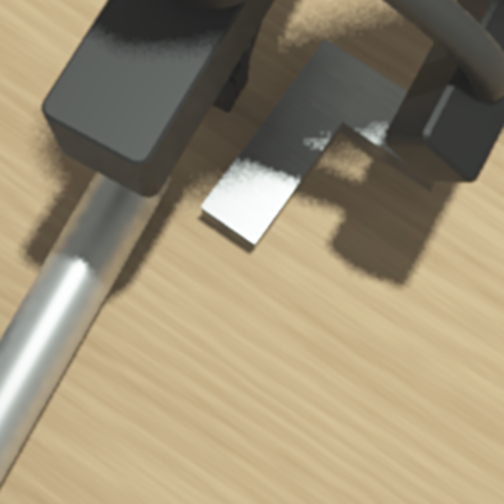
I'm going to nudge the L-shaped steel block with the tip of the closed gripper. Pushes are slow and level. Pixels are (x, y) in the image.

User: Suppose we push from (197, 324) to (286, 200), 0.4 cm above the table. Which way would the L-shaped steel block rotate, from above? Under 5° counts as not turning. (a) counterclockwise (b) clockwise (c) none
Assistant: c
